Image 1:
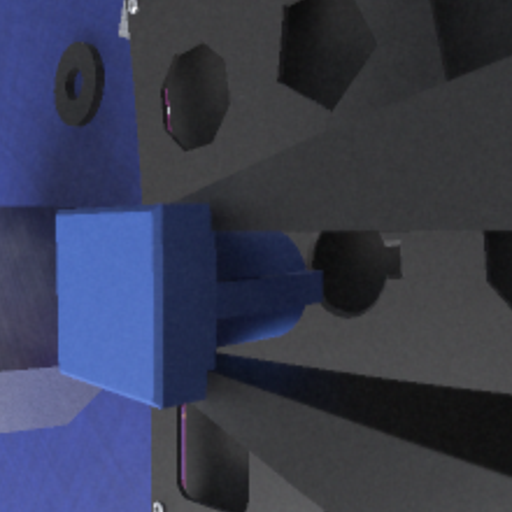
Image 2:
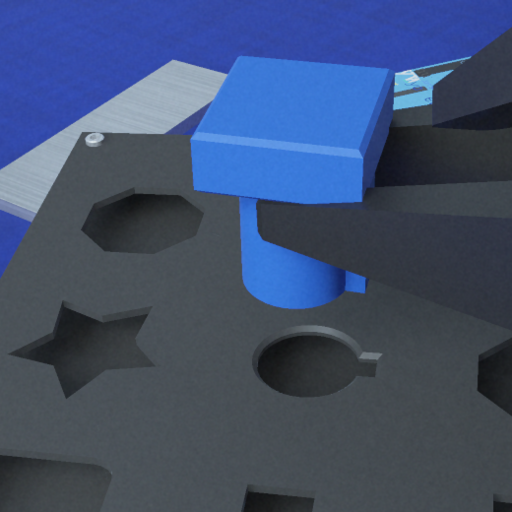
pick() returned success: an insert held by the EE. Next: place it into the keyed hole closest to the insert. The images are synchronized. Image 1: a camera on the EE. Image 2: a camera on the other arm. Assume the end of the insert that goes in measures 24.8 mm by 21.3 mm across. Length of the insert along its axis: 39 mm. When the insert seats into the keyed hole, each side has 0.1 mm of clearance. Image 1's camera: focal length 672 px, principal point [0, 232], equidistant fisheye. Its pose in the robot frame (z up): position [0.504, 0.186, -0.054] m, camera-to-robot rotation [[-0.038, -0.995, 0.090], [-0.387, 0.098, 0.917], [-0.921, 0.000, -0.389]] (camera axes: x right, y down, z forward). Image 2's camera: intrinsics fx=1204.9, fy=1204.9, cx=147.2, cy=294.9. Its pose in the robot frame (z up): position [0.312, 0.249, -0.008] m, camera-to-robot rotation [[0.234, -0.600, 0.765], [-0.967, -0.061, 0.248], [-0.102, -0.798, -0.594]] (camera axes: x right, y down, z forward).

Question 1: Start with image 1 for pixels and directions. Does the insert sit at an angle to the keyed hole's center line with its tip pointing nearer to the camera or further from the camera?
Further

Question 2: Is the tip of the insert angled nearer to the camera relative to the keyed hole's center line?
No

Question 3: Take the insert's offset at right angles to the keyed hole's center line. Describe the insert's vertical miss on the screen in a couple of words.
Too far down

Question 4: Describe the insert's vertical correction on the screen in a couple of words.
Move it up

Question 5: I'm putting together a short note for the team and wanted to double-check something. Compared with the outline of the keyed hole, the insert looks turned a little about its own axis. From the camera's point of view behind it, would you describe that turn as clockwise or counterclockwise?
Clockwise

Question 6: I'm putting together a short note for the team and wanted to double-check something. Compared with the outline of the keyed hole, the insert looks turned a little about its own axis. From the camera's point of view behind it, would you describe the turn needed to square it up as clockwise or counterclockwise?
Counterclockwise

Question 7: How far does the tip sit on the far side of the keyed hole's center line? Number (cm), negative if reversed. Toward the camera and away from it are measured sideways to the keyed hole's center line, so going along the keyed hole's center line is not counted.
0.1

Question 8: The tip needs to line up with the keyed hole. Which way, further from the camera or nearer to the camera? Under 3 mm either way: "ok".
ok

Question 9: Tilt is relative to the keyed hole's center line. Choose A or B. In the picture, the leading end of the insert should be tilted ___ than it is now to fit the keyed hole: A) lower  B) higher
A

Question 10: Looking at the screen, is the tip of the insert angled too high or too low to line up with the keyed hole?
Too high
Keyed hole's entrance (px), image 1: [345, 263]
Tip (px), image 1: [266, 282]
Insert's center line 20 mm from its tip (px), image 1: [190, 291]
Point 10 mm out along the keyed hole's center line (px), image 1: [317, 265]
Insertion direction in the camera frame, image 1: [0.92, 0.00, 0.39]
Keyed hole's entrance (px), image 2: [307, 359]
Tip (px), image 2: [296, 274]
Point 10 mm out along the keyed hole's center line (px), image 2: [306, 322]
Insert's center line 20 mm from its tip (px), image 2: [296, 190]
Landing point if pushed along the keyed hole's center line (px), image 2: [299, 368]
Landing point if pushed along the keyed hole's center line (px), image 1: [342, 277]

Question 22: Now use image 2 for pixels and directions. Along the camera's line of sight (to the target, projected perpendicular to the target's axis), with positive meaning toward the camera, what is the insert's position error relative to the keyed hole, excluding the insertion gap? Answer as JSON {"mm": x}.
{"mm": 3}

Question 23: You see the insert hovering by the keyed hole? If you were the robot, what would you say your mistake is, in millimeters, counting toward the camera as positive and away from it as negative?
+3 mm
